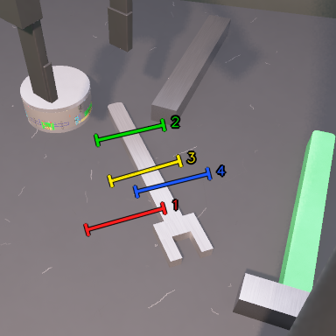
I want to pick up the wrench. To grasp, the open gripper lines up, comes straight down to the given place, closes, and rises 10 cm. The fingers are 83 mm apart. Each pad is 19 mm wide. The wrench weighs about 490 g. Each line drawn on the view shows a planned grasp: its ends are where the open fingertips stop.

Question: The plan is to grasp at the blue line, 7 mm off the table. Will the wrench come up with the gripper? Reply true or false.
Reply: true
